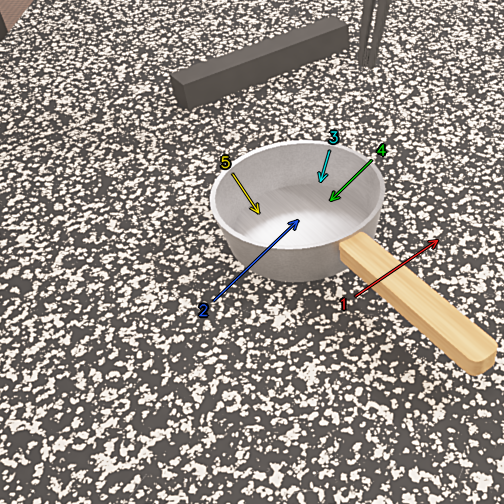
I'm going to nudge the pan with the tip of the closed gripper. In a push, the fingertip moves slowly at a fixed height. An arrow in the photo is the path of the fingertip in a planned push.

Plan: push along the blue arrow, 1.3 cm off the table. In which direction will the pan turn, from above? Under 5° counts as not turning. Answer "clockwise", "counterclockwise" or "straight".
clockwise
